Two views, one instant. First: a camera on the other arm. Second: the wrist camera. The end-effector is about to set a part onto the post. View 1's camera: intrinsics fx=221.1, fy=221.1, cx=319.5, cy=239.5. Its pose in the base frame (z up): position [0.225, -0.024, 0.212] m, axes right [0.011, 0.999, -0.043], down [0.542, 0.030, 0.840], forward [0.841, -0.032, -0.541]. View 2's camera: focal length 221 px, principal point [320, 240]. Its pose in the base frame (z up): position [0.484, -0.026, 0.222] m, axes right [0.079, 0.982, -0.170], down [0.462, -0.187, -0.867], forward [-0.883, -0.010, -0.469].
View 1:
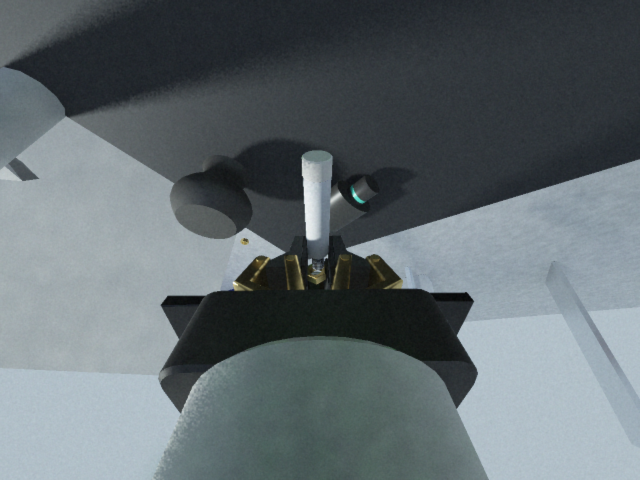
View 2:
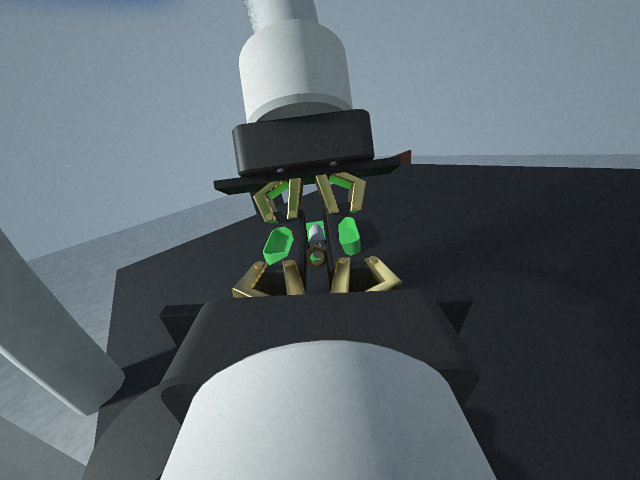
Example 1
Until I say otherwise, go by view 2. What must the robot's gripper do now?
Tilt the part's back end 7° left, pivoting on its leading end. Move the part 1.7 mm right. Then guide it straight on.
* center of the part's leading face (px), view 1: [315, 269]
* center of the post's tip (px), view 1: [318, 266]
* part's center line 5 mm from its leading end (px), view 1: [316, 273]
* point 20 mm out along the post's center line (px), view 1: [318, 283]
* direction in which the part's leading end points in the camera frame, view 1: [-0.12, -0.71, -0.69]
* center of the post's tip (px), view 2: [318, 253]
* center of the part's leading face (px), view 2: [315, 254]
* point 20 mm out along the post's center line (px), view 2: [319, 263]
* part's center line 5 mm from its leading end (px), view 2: [316, 257]
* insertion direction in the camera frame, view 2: [-0.04, -0.24, 0.97]
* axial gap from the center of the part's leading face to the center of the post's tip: 3.3 mm
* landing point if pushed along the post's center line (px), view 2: [315, 253]
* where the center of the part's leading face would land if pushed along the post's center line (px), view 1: [315, 266]
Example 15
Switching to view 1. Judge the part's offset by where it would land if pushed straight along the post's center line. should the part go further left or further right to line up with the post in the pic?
further right
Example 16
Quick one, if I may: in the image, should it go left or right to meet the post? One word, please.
right
